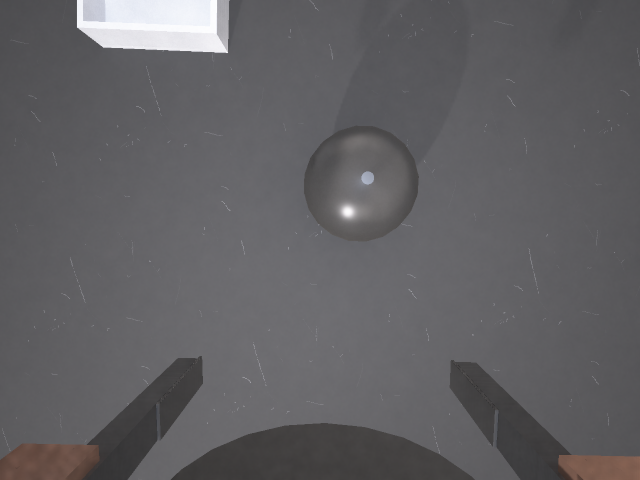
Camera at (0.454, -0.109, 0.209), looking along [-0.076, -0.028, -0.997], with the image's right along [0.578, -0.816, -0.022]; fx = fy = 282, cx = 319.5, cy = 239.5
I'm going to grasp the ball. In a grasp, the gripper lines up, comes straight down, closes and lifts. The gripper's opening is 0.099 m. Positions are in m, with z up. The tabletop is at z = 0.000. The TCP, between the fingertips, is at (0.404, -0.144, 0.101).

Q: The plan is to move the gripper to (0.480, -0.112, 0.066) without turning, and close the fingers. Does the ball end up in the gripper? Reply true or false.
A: false

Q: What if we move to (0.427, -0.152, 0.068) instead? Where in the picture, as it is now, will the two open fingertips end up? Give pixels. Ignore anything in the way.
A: (268, 308) and (462, 310)

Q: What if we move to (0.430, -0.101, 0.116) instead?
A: (121, 262) and (413, 265)
